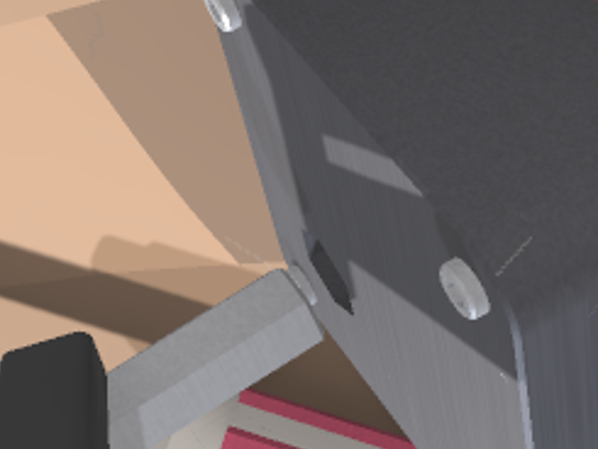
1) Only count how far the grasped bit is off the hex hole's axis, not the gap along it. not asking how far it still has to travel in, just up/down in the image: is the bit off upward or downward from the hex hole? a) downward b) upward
a
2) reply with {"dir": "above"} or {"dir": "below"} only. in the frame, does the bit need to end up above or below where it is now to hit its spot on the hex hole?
{"dir": "above"}
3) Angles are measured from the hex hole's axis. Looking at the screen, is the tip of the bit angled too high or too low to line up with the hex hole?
Too high
